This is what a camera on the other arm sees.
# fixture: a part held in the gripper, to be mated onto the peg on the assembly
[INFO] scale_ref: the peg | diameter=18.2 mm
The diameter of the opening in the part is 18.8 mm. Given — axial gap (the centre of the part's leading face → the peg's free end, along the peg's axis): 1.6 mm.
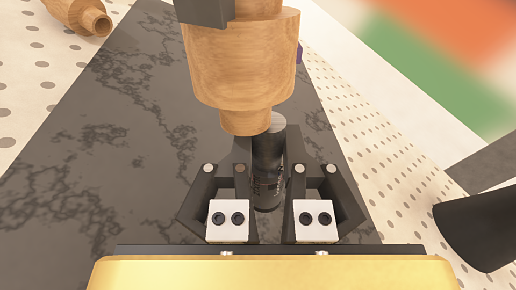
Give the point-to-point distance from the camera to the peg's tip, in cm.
11.6 cm

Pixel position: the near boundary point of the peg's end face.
(269, 133)

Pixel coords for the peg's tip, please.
(268, 121)

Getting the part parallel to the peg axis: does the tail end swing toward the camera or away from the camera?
Toward

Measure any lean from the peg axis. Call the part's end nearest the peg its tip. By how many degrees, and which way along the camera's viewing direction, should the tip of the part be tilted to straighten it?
7° away from the camera

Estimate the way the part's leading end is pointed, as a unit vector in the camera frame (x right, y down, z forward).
[0.01, 0.79, 0.62]

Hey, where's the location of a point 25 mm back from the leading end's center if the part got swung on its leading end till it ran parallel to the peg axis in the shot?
(244, 75)

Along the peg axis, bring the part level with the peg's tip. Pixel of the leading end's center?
(246, 124)

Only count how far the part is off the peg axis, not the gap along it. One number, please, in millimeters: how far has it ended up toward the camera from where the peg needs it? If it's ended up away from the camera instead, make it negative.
+3 mm

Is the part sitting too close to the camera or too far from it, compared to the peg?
Too close

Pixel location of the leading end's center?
(246, 121)

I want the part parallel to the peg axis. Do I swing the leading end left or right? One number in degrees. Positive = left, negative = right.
1
